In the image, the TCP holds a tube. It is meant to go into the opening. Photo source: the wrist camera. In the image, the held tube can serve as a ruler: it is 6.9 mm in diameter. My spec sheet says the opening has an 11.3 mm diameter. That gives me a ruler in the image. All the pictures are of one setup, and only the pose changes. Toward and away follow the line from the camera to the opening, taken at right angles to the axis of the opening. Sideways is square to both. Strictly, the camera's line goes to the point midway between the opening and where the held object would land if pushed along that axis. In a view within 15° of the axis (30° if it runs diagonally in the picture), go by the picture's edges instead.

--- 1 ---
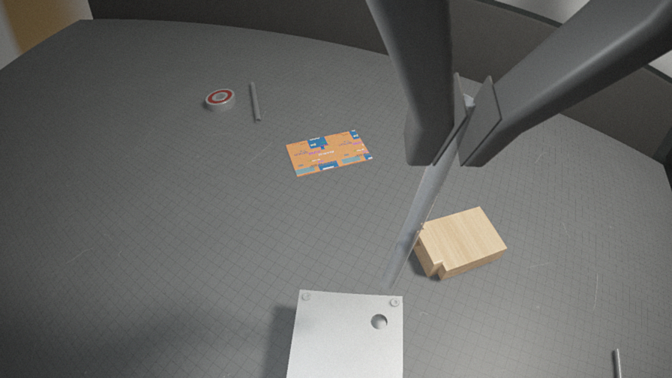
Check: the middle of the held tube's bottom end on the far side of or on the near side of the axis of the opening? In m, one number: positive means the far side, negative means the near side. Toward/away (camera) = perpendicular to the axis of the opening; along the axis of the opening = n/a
-0.0051
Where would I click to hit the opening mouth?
(379,321)
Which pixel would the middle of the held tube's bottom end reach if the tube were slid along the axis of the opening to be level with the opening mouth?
(373,327)
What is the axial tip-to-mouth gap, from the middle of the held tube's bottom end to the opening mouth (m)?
0.0666

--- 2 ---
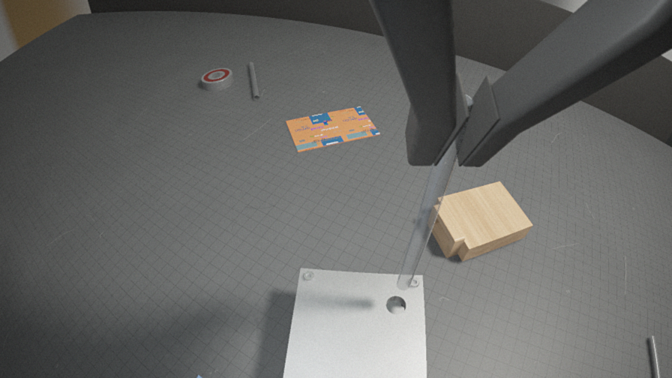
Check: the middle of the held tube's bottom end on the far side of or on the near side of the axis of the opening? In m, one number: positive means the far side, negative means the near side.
+0.0001
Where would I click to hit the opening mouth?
(396,305)
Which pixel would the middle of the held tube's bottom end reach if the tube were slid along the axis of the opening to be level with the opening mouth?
(395,304)
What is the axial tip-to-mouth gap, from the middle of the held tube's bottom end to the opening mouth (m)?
0.0253

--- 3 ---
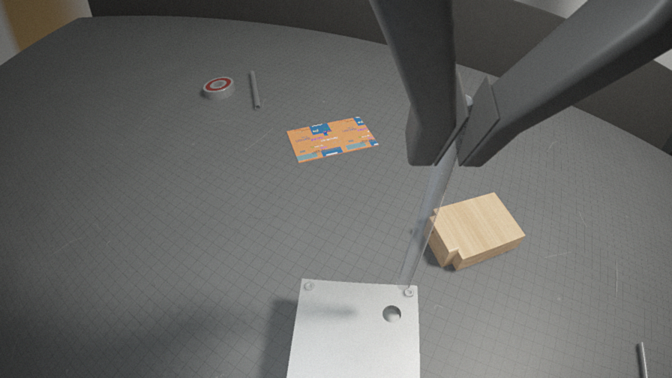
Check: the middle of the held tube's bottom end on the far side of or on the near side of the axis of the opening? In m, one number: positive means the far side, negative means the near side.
0.0000
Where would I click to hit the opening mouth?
(391,313)
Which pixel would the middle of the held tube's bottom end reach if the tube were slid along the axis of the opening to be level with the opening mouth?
(391,313)
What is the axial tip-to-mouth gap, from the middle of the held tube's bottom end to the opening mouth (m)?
0.0389

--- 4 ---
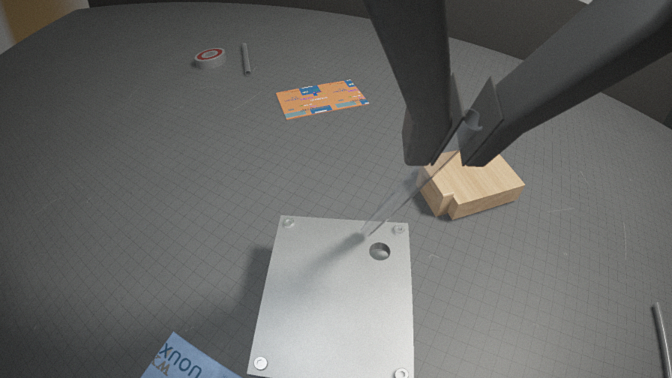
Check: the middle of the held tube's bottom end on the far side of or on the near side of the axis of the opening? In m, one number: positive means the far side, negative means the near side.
+0.0070
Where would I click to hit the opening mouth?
(379,251)
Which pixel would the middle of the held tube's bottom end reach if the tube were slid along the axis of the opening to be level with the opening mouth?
(365,238)
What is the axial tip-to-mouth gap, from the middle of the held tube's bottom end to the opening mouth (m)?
0.0066
